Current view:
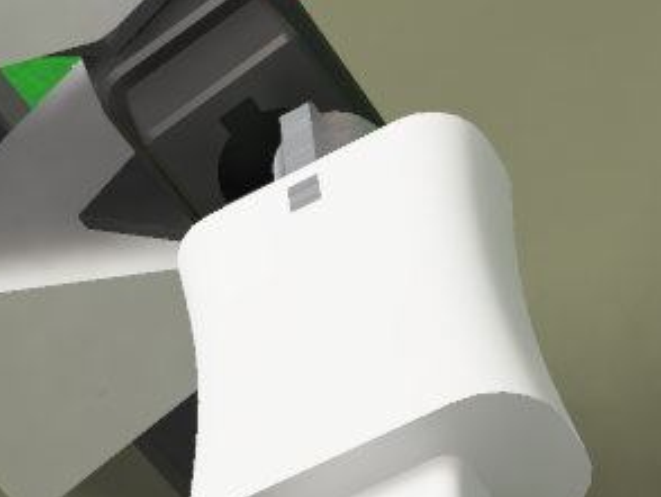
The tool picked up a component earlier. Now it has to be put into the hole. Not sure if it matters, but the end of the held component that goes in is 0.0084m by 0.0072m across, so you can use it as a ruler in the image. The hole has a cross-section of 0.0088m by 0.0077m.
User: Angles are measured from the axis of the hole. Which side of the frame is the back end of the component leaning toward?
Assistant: Left
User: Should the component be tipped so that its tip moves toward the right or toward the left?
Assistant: Its tip should move toward the left.
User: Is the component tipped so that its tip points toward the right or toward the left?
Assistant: Its tip points toward the right.
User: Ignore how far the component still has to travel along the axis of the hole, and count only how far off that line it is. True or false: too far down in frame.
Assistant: False
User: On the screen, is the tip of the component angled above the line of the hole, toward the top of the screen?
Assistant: Yes
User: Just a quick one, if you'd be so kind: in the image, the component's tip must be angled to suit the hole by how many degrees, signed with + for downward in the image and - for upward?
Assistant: +14°
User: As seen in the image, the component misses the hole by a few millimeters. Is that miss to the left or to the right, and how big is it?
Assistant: To the right, 2.5 mm
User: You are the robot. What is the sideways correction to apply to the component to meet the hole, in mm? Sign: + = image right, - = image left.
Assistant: -2.5 mm
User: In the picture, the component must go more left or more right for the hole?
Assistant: More left
